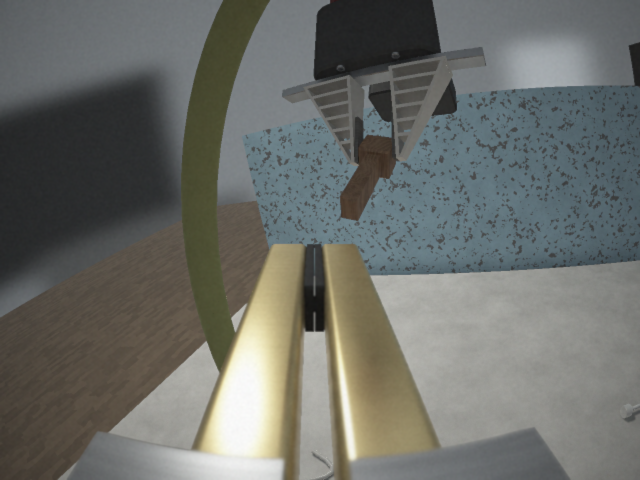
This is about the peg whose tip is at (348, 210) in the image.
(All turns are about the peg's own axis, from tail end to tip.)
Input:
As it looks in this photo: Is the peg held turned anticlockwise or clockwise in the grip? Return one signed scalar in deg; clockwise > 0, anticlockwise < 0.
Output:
16
